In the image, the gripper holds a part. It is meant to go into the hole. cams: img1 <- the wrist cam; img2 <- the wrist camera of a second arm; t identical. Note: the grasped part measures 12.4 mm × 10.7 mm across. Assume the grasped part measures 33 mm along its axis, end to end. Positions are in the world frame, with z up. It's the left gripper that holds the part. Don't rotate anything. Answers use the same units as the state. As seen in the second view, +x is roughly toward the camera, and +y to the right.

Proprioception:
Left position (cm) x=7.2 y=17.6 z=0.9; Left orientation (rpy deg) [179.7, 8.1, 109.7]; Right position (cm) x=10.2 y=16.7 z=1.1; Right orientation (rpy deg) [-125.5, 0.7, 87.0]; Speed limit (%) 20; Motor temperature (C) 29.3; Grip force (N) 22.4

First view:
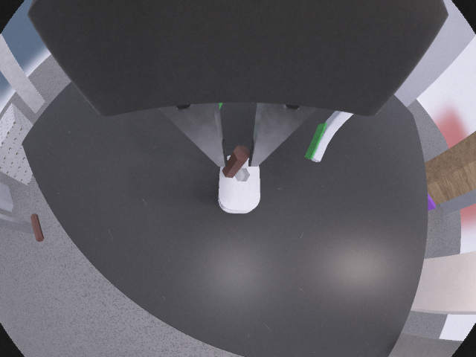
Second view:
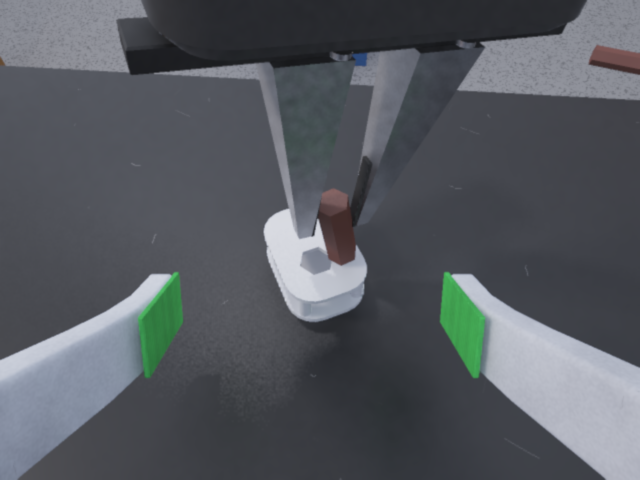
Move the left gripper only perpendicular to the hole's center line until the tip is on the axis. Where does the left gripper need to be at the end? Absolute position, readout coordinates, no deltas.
x=7.4 y=16.5 z=0.9
